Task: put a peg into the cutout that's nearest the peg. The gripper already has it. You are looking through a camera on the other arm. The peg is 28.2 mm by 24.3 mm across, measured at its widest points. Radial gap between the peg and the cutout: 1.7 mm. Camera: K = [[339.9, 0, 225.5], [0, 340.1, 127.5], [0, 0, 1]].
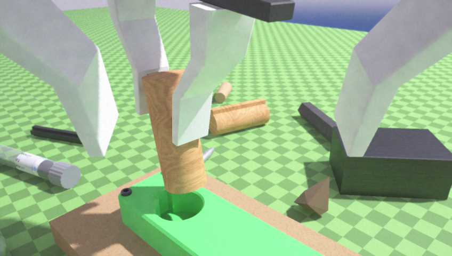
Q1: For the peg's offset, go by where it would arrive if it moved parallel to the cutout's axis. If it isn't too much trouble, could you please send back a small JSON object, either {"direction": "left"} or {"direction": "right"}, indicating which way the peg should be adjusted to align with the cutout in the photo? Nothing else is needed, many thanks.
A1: {"direction": "left"}
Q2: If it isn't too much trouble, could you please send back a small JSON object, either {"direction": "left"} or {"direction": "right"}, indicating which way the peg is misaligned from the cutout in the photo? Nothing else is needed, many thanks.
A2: {"direction": "right"}
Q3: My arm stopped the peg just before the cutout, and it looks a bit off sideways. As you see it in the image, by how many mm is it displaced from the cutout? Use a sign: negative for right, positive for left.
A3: -5.0 mm
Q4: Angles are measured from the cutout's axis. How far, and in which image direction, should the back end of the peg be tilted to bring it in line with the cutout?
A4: 5.3° to the right
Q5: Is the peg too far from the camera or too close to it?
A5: Too far from the camera, by 3.7 mm.
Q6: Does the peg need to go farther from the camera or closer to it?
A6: Closer to the camera, by 3.7 mm.
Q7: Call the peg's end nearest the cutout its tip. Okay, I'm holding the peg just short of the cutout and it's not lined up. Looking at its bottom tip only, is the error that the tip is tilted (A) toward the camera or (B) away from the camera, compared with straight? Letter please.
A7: A
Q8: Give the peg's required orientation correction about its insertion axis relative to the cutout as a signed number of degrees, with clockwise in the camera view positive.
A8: -6.0°
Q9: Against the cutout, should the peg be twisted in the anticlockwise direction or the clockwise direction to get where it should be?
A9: anticlockwise
